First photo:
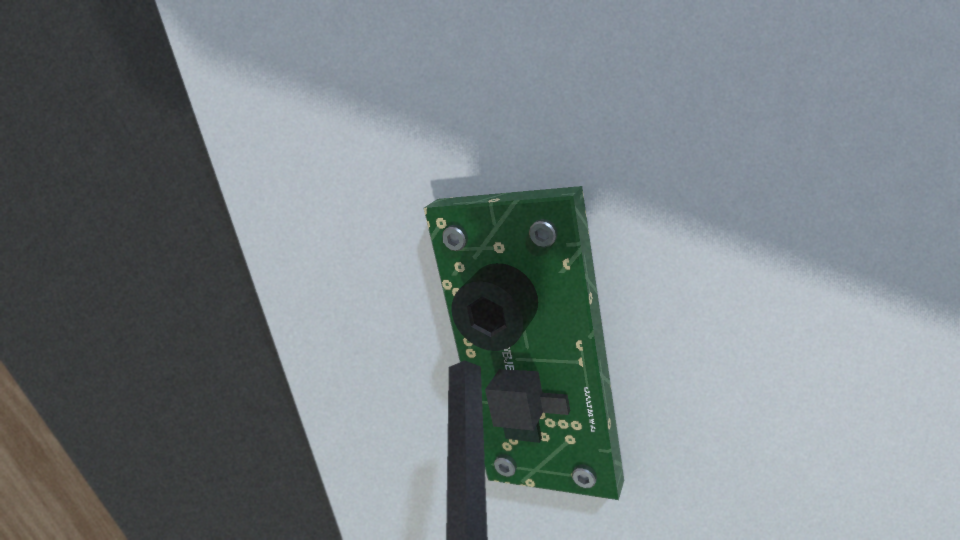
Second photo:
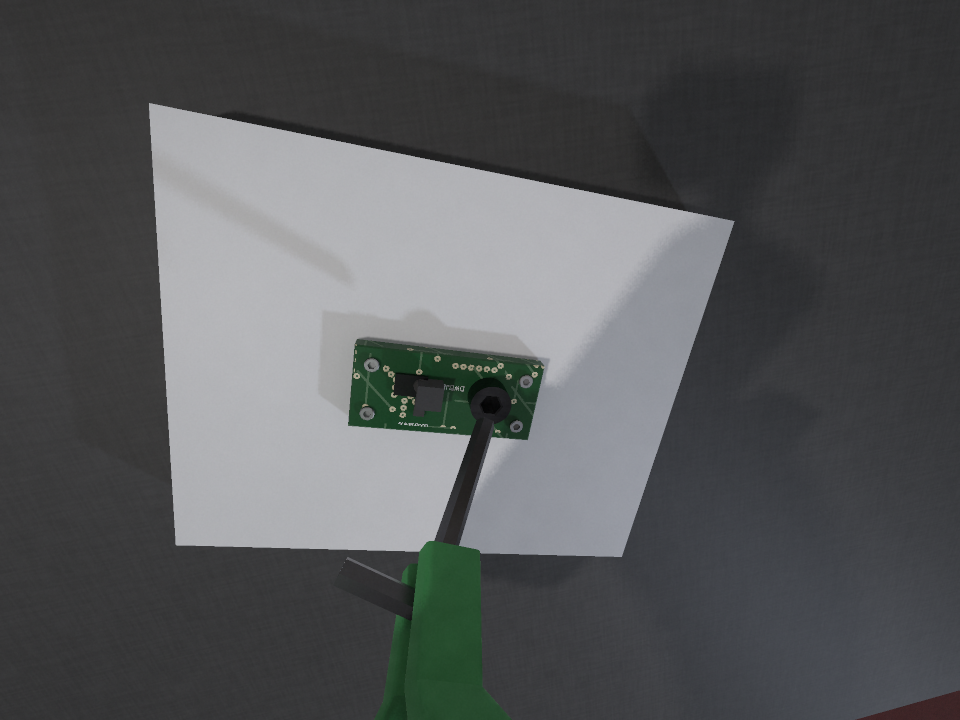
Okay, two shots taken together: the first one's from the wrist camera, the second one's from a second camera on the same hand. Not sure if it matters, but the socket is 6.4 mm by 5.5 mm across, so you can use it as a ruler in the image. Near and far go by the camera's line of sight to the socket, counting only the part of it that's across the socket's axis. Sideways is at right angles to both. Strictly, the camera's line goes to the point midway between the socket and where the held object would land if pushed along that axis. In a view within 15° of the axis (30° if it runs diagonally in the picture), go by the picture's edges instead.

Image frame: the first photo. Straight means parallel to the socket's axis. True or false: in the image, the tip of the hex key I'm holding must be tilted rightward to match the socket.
True

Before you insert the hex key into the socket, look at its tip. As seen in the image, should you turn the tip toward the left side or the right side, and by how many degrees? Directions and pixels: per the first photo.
The right side, 28 degrees

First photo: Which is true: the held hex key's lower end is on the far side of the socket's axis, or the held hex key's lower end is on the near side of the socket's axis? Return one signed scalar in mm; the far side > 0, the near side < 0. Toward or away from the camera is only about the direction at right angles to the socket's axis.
2

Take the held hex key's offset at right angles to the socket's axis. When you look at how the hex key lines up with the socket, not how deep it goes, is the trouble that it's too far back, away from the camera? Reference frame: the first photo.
Yes

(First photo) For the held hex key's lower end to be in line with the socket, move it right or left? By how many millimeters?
left, 3 mm

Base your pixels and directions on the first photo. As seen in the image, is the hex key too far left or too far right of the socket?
Too far right

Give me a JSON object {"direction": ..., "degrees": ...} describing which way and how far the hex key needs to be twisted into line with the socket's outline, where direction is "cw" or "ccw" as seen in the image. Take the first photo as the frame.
{"direction": "ccw", "degrees": 15}

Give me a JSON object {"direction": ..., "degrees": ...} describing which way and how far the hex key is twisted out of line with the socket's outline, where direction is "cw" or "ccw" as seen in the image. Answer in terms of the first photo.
{"direction": "cw", "degrees": 15}
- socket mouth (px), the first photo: (486, 316)
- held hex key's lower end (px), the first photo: (464, 371)
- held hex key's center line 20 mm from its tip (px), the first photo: (466, 495)
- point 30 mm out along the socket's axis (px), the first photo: (390, 431)
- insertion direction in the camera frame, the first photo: [0.41, -0.38, 0.83]
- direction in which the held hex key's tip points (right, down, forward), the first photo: [-0.02, -0.61, 0.79]
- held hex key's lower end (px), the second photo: (485, 423)
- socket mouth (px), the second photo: (491, 406)
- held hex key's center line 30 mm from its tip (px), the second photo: (455, 516)
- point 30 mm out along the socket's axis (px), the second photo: (512, 460)
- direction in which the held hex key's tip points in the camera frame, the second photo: [0.24, -0.59, 0.77]
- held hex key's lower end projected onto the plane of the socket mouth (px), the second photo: (479, 406)
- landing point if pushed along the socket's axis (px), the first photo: (492, 335)

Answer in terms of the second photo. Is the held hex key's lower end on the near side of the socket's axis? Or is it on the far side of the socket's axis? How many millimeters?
near side, 1 mm

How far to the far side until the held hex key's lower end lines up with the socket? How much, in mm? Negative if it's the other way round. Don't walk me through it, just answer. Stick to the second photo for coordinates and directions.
1

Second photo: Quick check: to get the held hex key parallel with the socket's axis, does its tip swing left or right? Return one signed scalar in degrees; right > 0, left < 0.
-26

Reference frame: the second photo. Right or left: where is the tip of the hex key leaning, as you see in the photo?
right

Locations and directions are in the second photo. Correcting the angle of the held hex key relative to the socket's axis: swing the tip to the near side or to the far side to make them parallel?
far side
